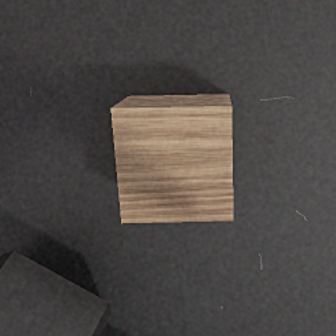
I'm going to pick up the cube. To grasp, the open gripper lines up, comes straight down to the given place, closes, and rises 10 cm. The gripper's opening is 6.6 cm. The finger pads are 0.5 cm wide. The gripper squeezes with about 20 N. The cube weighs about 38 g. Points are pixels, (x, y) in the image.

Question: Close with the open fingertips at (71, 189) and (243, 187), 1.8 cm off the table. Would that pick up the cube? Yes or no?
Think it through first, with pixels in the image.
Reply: Way in: clear.
The fingers overlap it by 2.2 cm from their tips.
Width at the pads: 4.0 cm
Once gripped, the pads press on it about 5° from head-on.
Weight: about 38 g
Center of mass: (178, 155), 1.3 cm horizontally from the middle of where it's gripped
The pads can hold that.
Answer: Yes
